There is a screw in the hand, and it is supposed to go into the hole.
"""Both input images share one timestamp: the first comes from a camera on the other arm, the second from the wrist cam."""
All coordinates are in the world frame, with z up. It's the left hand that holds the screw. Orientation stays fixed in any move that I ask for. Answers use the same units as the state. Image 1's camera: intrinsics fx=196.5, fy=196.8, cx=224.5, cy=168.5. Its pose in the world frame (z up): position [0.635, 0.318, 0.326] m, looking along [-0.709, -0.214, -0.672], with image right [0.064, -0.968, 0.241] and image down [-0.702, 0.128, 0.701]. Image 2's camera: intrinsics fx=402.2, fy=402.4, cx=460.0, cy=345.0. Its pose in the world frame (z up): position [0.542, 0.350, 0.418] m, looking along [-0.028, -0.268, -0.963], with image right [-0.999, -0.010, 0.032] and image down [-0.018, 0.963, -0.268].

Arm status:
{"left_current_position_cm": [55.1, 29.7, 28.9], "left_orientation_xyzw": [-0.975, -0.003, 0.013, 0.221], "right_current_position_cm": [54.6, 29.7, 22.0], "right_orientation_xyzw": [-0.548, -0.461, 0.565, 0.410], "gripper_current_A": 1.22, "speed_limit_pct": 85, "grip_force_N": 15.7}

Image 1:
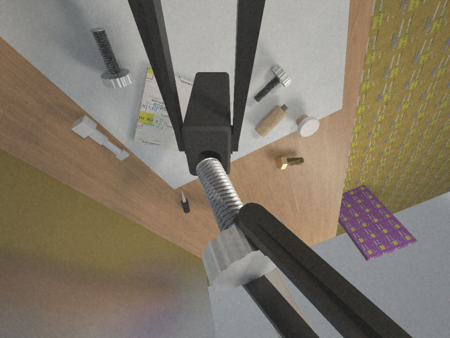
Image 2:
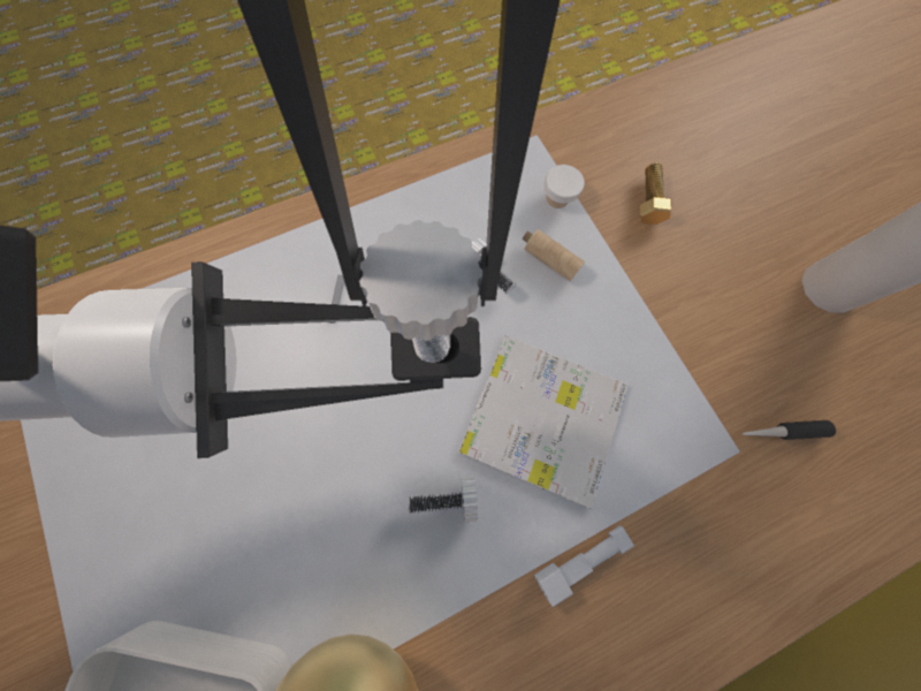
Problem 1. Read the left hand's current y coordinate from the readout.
29.7
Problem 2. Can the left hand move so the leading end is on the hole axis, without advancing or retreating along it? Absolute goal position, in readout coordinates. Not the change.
[54.6, 29.7, 28.9]
